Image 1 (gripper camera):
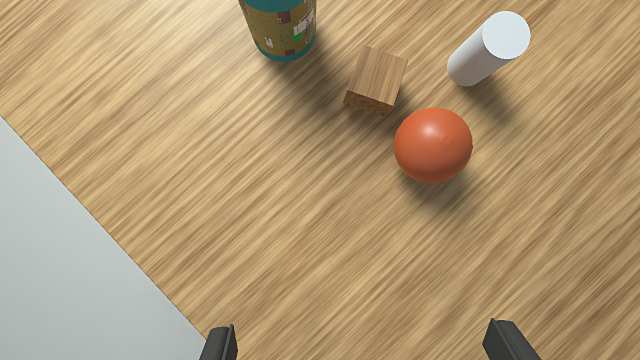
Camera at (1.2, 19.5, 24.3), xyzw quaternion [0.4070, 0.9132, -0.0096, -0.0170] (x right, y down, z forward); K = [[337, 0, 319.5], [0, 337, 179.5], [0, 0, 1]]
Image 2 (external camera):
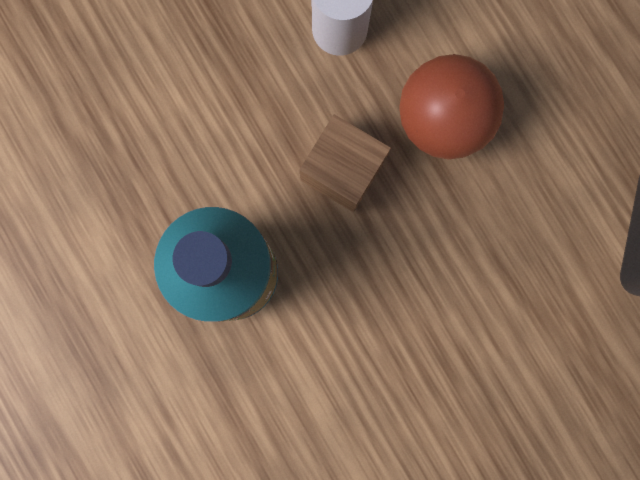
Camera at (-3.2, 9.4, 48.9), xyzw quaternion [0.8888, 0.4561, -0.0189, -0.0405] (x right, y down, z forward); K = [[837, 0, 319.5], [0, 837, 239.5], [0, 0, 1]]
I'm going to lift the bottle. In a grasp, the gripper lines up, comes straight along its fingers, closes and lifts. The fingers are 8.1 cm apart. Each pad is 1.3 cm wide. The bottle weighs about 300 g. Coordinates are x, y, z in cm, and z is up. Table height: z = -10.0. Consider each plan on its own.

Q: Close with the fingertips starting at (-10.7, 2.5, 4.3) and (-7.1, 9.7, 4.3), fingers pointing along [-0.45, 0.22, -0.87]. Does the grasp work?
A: Yes

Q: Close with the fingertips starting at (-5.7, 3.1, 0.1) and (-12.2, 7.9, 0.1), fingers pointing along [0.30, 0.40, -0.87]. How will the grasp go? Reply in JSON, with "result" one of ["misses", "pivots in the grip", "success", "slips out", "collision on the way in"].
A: {"result": "success"}

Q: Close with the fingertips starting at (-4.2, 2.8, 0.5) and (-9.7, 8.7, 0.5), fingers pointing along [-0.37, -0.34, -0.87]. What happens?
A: A finger hits the bottle on the way in.

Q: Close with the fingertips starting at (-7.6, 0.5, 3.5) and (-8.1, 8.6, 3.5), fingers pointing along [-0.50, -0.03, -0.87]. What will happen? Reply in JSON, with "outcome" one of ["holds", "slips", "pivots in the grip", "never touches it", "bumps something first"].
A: {"outcome": "slips"}

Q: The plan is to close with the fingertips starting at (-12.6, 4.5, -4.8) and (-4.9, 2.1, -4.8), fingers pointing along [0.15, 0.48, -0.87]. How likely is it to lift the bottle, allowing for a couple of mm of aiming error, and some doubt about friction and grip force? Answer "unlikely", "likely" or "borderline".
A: unlikely

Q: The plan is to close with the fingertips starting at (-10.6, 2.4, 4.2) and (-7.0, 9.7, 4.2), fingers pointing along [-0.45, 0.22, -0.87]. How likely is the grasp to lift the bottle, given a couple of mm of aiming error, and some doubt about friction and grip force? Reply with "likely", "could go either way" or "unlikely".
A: likely

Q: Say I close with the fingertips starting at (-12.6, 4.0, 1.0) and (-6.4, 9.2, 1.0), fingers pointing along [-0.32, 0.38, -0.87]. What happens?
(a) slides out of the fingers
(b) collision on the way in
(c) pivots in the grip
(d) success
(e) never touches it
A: d

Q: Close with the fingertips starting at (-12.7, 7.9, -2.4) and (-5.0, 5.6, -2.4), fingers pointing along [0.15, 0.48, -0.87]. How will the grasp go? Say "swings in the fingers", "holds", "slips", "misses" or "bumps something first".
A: holds
